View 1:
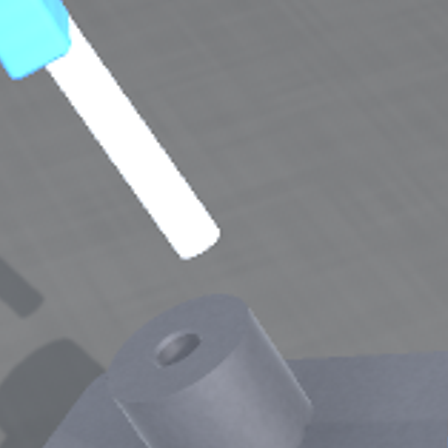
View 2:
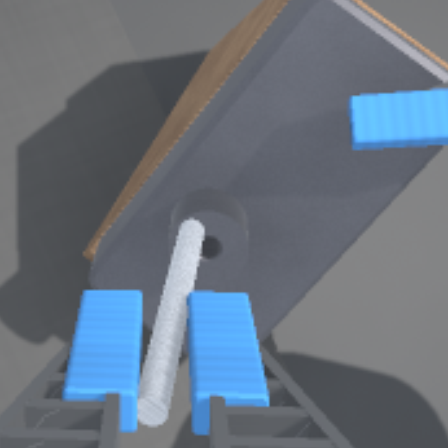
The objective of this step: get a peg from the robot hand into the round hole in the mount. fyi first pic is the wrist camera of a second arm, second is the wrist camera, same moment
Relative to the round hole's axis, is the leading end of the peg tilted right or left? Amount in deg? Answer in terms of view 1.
right, 1°
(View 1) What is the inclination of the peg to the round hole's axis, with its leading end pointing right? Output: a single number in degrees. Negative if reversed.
1
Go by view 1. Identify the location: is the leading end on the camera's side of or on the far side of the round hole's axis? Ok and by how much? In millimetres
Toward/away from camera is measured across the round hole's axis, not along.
far side, 1.6 mm
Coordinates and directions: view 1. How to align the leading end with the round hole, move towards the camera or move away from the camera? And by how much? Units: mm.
towards, 1.6 mm
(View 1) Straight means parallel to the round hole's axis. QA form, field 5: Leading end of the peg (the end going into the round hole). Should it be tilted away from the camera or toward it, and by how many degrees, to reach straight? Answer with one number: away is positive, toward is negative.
4°
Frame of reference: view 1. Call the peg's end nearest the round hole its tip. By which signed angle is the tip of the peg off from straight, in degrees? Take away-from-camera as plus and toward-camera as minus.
-4°
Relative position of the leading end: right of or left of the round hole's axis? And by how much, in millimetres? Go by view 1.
right, 8.5 mm
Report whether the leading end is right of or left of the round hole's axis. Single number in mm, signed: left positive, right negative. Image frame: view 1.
-8.5
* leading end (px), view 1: [199, 243]
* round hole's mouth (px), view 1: [176, 346]
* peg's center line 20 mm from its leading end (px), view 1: [98, 99]
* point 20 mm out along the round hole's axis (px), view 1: [81, 206]
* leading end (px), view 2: [192, 230]
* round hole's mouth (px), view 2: [208, 248]
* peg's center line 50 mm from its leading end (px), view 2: [159, 371]
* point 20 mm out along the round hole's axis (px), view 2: [206, 291]
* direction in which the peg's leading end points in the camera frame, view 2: [0.22, -0.32, 0.92]
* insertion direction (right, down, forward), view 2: [0.16, -0.29, 0.95]
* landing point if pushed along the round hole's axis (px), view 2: [193, 214]
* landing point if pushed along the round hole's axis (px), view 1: [237, 300]
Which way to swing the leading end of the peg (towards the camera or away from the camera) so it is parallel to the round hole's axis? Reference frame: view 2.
away
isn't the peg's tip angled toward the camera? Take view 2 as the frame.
yes
